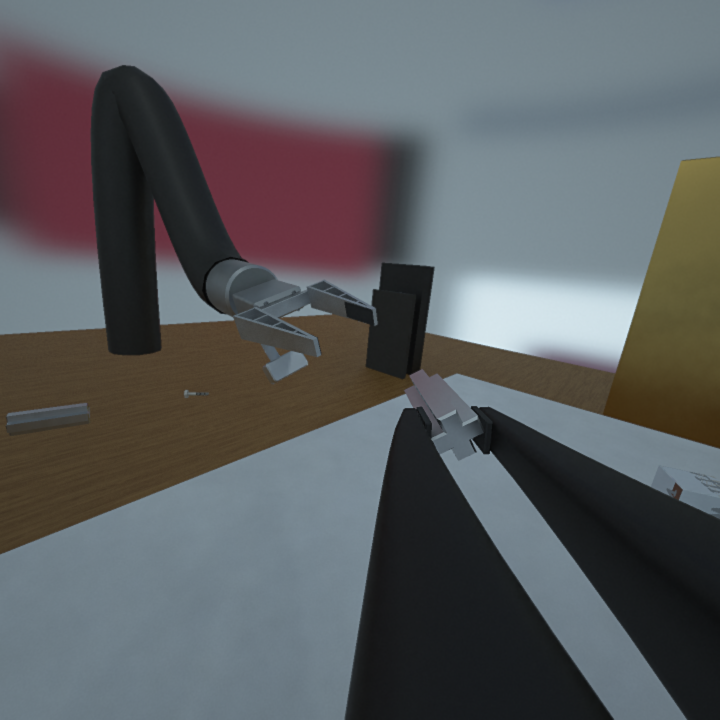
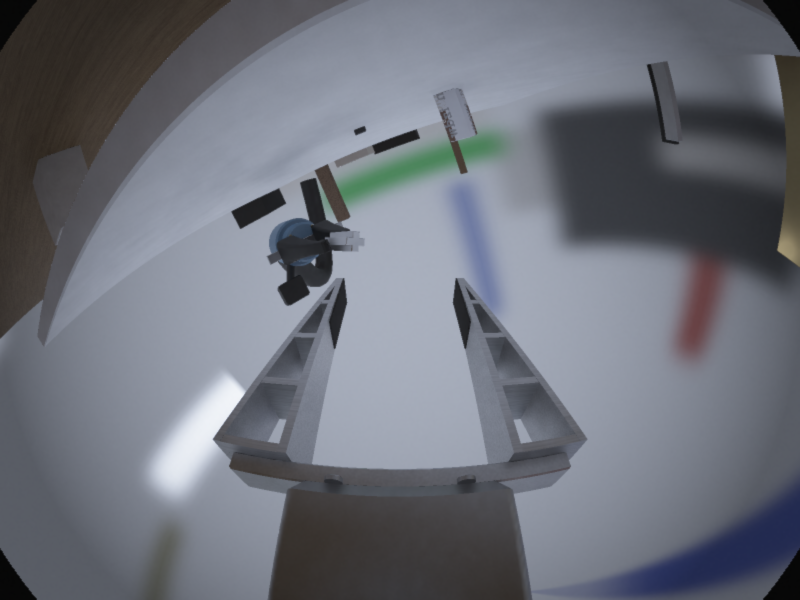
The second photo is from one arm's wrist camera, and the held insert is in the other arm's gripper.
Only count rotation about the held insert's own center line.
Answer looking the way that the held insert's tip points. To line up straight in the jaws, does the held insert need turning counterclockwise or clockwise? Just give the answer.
Clockwise

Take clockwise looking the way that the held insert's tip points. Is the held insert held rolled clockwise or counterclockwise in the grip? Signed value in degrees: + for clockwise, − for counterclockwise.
-28

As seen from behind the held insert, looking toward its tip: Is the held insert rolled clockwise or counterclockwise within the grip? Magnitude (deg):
Counterclockwise, 28°

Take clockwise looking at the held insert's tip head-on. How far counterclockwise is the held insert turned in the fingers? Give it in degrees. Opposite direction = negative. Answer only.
-28

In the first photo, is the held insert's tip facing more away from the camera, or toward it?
Away

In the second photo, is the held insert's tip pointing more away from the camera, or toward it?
Toward
